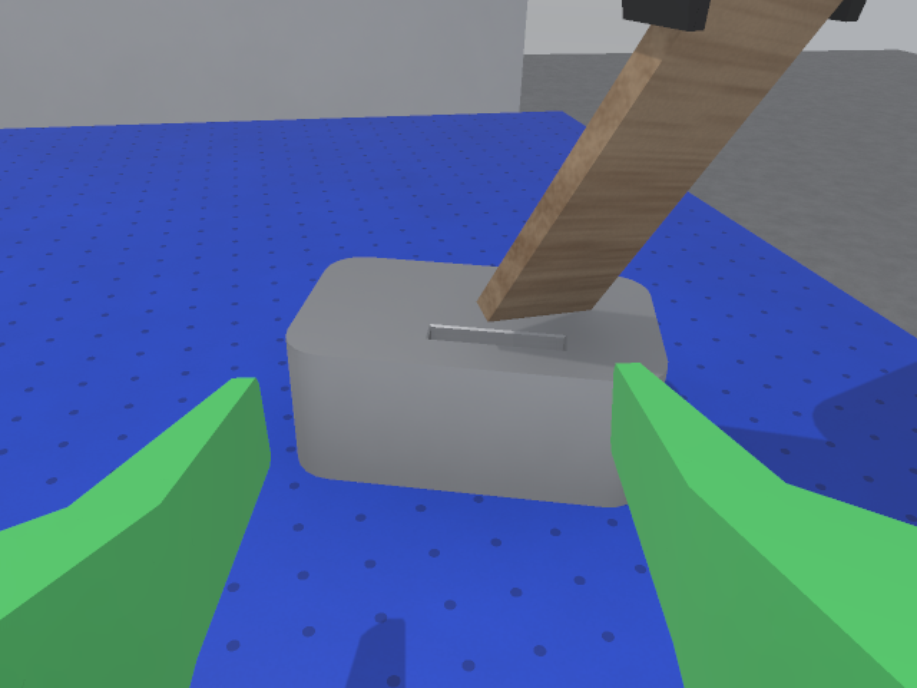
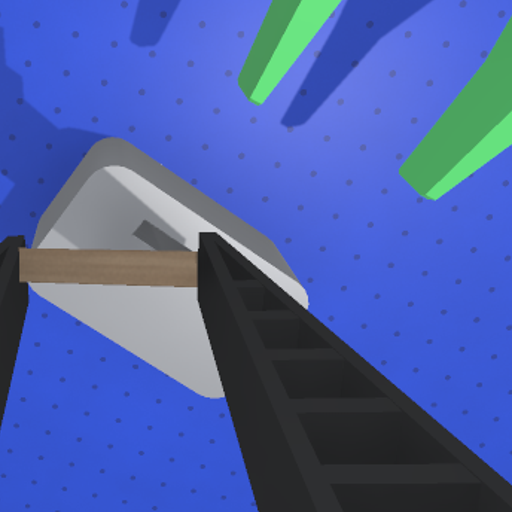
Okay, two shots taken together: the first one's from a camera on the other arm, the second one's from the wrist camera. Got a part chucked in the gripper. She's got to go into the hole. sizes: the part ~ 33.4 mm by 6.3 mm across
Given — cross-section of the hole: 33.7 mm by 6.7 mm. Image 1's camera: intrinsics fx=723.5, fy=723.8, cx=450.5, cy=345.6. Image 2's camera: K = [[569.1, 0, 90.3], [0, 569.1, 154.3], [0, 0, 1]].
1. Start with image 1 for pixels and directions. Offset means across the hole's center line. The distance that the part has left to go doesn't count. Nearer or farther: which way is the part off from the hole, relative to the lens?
Farther
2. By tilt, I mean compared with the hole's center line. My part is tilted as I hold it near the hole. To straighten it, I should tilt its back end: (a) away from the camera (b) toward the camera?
a
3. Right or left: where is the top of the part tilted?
right
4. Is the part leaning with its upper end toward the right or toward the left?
Its upper end is leaning toward the right.
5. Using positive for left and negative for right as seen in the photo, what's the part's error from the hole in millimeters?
-9 mm
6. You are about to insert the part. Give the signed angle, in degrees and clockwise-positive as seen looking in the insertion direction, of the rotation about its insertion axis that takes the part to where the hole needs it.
+36°
